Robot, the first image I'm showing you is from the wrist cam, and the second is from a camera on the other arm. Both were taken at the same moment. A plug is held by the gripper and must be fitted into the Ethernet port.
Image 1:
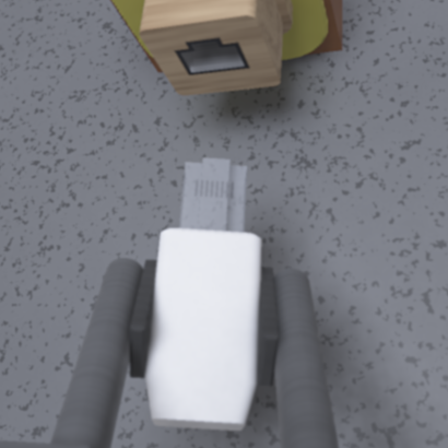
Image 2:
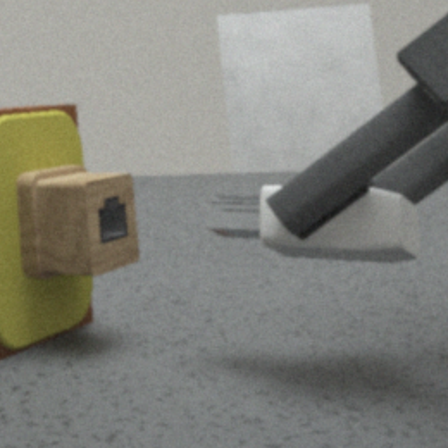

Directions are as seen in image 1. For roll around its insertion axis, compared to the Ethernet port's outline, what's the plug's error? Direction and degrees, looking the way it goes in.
Clockwise 20.0°
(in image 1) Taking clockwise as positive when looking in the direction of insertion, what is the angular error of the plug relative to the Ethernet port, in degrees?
20.0°
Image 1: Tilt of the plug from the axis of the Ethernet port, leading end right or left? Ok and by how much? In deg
left, 1.4 deg
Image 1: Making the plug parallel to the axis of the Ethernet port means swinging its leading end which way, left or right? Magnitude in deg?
right, 1.4 deg
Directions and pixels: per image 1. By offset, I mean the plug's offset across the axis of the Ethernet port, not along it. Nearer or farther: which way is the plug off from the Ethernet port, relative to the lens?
Nearer
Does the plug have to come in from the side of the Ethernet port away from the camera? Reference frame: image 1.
No
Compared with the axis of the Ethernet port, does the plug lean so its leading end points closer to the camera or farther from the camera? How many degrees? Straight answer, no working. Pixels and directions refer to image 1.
farther, 0.6 deg
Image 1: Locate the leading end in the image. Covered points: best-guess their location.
(215, 171)
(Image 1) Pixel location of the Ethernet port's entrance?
(212, 59)
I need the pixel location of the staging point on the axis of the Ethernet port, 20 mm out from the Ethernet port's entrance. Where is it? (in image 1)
(203, 140)
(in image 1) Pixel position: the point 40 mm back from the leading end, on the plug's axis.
(201, 385)
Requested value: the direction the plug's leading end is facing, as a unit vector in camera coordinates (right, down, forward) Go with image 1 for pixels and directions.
[0.05, -0.90, 0.44]
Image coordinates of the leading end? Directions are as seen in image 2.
(215, 219)
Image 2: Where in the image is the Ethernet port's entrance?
(113, 222)
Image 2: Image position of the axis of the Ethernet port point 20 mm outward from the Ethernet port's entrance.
(180, 226)
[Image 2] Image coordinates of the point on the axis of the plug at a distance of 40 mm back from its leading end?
(381, 225)
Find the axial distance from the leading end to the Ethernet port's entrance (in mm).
28.0 mm
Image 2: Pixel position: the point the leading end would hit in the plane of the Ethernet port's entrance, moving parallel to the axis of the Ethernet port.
(119, 215)
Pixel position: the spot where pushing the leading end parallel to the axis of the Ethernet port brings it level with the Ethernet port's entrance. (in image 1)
(227, 52)
